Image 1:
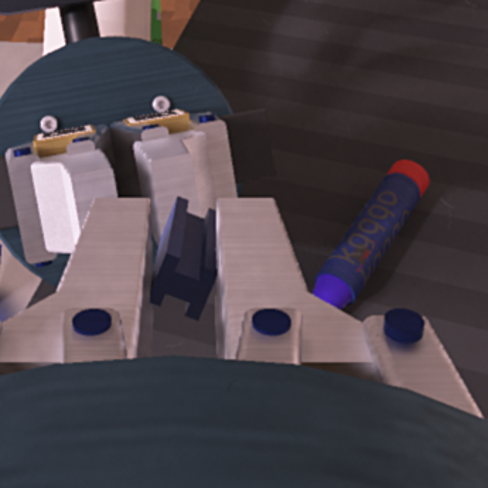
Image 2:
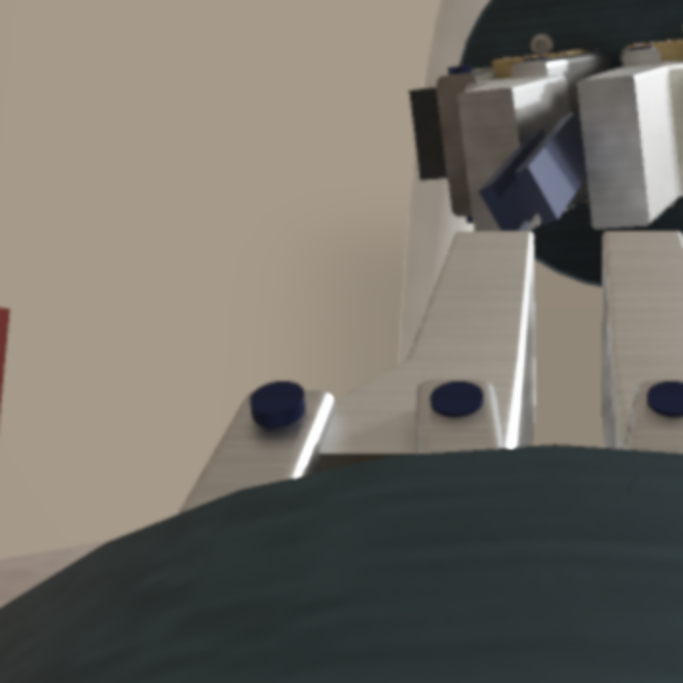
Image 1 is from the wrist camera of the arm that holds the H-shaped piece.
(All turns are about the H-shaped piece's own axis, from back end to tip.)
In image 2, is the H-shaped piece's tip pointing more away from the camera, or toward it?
Toward

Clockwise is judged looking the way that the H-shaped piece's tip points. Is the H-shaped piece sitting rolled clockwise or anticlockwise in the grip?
Clockwise
